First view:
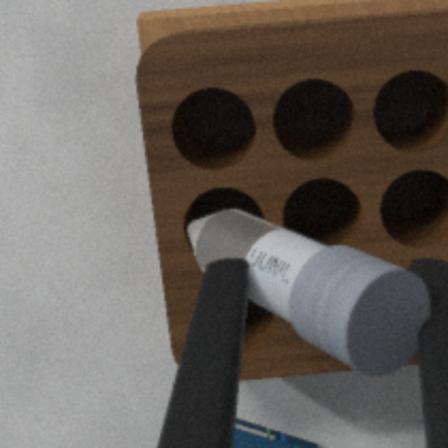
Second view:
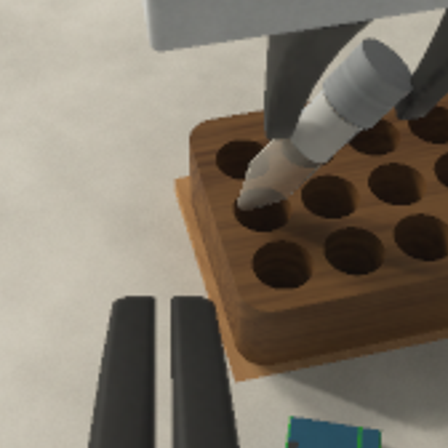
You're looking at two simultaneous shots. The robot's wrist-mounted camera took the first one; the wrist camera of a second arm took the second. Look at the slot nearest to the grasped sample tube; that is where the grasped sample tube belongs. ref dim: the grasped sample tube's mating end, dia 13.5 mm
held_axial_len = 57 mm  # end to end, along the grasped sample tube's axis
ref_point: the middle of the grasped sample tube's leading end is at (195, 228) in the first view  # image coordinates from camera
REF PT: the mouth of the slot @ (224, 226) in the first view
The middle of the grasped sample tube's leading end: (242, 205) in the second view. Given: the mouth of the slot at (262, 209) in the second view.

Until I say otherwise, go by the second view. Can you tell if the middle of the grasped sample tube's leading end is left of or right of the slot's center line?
left
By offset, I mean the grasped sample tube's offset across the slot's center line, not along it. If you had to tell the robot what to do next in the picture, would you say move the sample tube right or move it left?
I'd say move it right.
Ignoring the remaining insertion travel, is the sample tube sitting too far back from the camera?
No.
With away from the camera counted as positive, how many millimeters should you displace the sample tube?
1 mm
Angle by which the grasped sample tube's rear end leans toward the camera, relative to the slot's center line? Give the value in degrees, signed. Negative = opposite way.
-7
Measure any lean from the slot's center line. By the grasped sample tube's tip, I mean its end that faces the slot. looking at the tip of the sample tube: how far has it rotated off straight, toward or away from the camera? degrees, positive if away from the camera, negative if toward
-7°
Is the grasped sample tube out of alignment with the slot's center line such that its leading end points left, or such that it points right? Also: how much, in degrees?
left, 34°
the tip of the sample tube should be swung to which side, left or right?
right
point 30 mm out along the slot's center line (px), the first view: (211, 274)
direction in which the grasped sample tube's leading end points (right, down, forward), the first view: [-0.61, -0.21, 0.76]
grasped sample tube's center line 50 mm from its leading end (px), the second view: (368, 83)
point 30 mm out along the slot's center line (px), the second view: (268, 131)
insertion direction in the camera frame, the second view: [0.04, 0.63, 0.78]
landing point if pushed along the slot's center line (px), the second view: (242, 211)
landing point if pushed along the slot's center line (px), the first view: (196, 225)
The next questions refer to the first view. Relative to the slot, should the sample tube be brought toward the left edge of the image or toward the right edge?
It should be brought toward the right edge.
